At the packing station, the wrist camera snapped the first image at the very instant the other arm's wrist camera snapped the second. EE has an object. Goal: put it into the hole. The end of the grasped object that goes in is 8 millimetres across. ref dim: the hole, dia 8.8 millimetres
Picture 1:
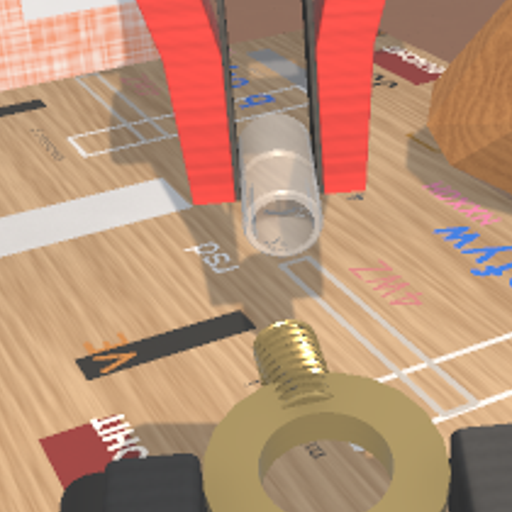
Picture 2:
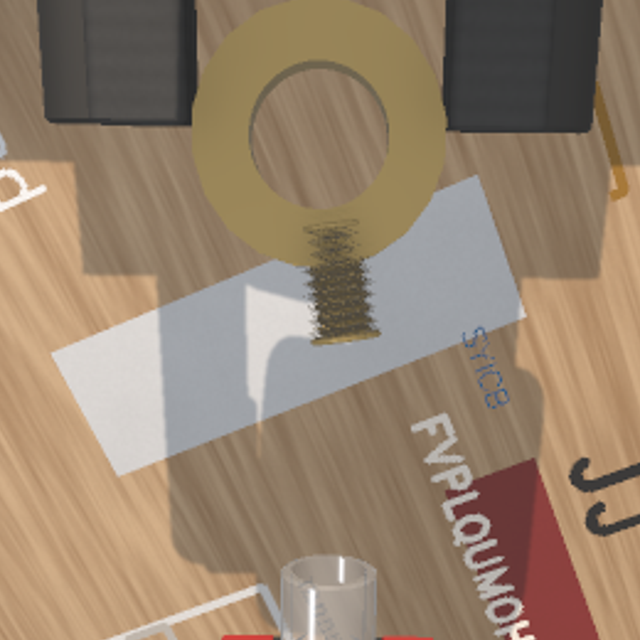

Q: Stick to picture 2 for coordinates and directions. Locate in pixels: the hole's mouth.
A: (329, 569)
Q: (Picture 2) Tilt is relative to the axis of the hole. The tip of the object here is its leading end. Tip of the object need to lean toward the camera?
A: No
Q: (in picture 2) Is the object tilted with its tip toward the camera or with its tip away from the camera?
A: It's tilted 7° with its tip toward the camera.
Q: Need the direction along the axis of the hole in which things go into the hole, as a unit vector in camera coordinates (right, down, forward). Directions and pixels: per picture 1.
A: [-0.07, -0.57, 0.82]
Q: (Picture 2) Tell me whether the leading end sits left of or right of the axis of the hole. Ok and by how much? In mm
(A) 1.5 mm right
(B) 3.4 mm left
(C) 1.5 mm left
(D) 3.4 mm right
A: A
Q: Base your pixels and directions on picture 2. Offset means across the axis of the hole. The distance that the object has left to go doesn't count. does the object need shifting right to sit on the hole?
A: no
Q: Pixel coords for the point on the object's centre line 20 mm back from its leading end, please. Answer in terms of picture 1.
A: (324, 473)
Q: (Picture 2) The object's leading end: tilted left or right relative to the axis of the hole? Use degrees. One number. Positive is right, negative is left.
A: 9
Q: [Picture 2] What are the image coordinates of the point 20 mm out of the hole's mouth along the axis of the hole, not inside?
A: (331, 400)
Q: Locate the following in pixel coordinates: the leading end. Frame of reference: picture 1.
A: (283, 341)
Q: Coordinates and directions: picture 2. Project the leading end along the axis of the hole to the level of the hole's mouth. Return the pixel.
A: (342, 574)
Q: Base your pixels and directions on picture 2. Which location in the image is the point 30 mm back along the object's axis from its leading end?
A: (306, 43)
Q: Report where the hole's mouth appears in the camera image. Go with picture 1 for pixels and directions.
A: (283, 225)
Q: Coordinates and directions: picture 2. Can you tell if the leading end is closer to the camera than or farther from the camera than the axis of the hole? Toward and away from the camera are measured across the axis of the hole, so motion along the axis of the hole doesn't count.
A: closer
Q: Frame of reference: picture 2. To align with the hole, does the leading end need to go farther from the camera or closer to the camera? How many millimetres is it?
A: farther, 1.7 mm
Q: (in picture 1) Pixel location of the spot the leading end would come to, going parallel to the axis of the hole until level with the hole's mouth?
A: (271, 216)
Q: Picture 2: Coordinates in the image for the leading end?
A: (346, 340)
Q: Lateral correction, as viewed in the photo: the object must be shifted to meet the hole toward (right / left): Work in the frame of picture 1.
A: Right
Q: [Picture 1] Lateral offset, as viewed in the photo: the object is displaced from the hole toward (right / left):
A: Left
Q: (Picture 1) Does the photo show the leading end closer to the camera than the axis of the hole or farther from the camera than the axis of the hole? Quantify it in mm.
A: closer, 1.7 mm
